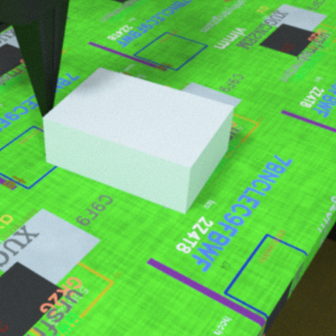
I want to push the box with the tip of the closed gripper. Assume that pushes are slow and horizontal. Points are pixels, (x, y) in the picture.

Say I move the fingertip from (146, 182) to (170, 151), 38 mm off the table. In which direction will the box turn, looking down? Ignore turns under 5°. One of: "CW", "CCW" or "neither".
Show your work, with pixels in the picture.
In the picture, it goes mostly up.
The center of mass is at (138, 134). Projected to the push's height, it's at (139, 118).
The push's line passes right of the center of mass.
Pushing up, right of the center of mass, turns it counterclockwise.
Answer: CCW
